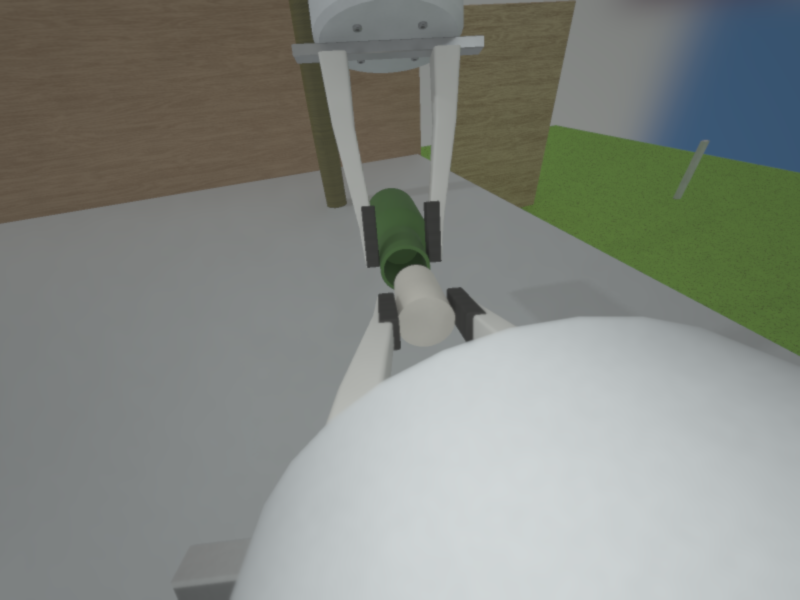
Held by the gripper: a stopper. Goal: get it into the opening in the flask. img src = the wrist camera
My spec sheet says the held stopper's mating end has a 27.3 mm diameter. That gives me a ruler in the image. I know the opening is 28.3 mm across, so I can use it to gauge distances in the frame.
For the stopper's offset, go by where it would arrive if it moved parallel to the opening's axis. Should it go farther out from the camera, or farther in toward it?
Farther in toward the camera, 4 mm.

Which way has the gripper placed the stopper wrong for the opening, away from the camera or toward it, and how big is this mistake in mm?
Away from the camera, 4 mm.

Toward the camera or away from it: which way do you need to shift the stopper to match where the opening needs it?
Toward

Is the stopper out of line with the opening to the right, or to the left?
right

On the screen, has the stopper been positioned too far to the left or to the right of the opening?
It has been positioned too far to the right.

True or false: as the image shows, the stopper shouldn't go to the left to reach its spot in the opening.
False
